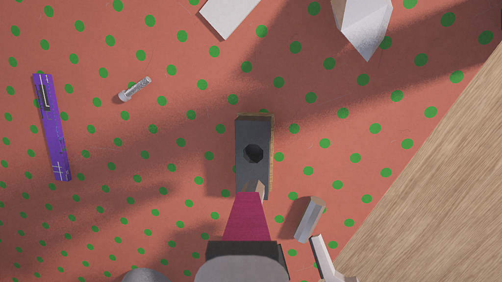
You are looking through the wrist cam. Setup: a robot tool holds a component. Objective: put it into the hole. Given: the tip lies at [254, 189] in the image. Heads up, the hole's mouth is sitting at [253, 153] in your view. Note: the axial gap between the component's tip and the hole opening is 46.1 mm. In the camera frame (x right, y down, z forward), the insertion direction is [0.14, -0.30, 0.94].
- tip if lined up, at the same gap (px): [246, 172]
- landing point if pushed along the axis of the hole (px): [259, 168]
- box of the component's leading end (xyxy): [244, 179, 264, 198]

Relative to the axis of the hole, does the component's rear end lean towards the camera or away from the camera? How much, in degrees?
Hard to tell from this view: somewhere between 29 deg towards and 7 deg away. I'd look again from closer, or from another side.

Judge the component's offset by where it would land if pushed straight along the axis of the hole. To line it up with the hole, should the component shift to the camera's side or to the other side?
the camera's side

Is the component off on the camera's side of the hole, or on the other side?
the other side
